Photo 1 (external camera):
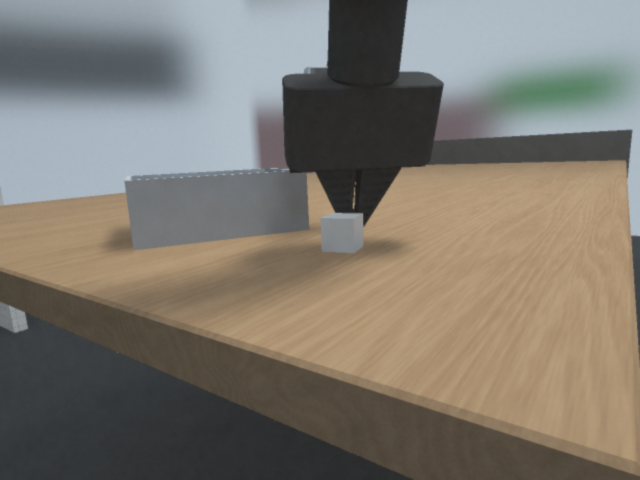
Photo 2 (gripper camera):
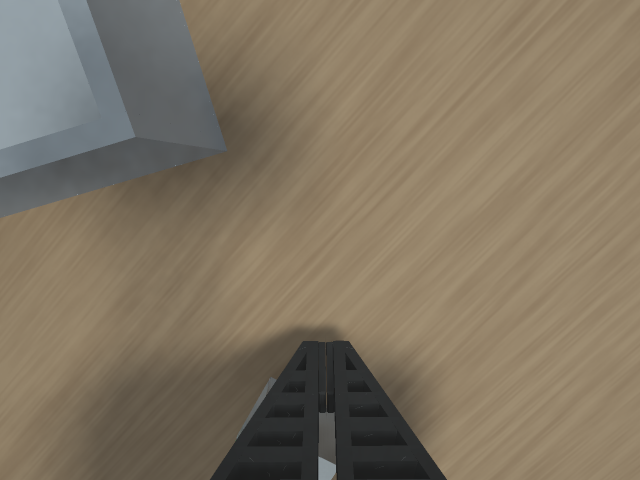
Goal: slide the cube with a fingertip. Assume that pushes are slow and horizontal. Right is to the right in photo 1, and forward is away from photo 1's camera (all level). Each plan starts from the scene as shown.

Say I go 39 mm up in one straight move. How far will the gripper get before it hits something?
All the way

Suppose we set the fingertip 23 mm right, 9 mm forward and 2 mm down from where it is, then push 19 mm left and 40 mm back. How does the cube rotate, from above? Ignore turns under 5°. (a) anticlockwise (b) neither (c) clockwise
c

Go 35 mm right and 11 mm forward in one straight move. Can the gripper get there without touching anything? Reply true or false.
true

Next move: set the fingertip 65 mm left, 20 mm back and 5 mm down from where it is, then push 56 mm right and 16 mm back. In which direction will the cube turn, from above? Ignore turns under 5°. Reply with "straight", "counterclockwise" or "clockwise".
counterclockwise

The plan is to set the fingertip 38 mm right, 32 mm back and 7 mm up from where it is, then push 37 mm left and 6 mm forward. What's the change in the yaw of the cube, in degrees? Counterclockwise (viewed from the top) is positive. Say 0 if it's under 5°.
20

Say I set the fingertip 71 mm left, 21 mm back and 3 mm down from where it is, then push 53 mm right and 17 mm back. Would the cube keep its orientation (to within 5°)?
No.

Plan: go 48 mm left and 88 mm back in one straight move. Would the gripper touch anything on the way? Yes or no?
Yes

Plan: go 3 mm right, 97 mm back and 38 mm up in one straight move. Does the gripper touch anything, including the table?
Yes
